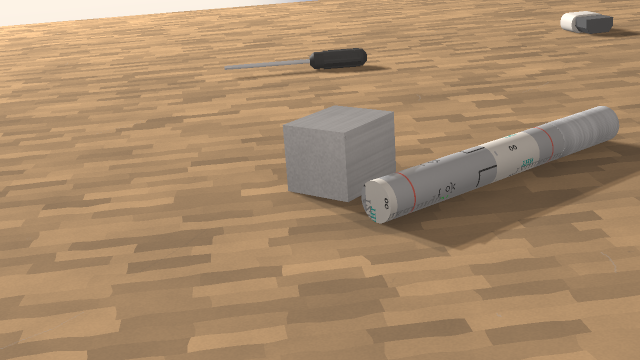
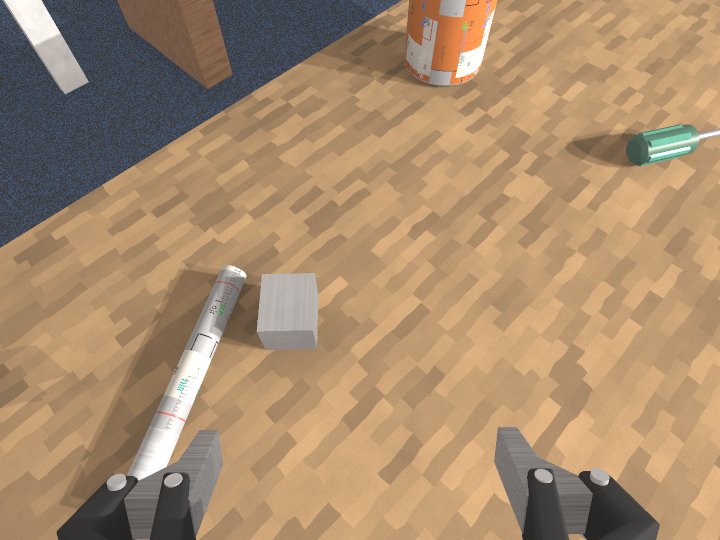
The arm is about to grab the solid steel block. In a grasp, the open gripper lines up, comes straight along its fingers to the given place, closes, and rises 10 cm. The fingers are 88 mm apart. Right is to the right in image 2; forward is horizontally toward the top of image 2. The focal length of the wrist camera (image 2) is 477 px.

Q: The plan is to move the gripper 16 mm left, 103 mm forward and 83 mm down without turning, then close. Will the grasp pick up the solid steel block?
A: Yes.

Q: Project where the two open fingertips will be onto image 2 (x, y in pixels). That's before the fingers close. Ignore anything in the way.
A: [255, 285] and [407, 284]

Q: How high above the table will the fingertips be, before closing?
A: 25 mm
